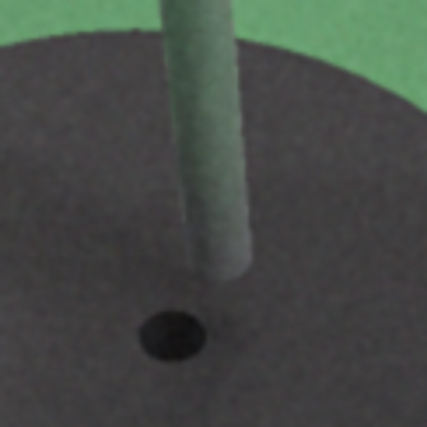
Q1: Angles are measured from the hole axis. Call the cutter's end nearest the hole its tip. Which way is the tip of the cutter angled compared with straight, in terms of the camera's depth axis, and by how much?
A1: Toward the camera, 3°
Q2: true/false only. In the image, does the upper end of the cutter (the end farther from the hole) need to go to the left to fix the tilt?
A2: false
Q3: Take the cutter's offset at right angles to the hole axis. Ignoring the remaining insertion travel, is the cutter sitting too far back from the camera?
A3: Yes.
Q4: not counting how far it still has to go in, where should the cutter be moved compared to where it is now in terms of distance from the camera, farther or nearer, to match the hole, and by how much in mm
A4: nearer, 6.3 mm
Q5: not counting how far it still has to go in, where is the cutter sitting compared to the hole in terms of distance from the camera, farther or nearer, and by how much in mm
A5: farther, 6.3 mm
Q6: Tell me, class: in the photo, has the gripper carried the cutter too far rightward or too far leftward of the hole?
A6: It has carried it too far rightward.
